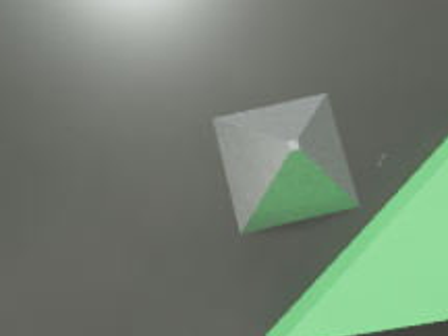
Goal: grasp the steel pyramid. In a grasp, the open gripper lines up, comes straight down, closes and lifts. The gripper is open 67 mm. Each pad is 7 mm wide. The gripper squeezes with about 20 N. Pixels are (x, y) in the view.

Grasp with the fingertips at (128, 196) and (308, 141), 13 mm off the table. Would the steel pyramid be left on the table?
Yes.
